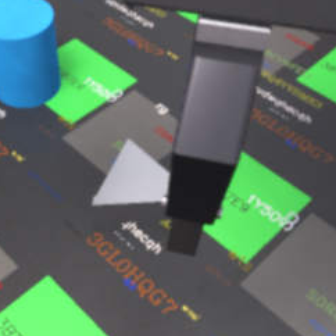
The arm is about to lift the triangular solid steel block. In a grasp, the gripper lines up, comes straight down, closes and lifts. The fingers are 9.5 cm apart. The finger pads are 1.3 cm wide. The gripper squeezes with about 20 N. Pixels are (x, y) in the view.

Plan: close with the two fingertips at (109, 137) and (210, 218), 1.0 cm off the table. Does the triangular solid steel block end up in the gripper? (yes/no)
yes
